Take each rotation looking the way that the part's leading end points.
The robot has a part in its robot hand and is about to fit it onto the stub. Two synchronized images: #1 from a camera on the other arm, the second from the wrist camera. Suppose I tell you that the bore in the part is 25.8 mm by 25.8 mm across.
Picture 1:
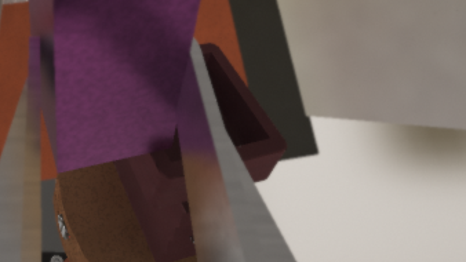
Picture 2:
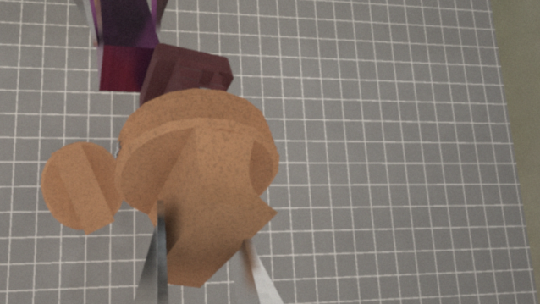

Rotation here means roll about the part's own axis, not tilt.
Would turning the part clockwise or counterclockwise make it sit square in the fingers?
Counterclockwise

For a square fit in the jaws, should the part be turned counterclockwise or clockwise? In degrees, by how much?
Counterclockwise, 16°
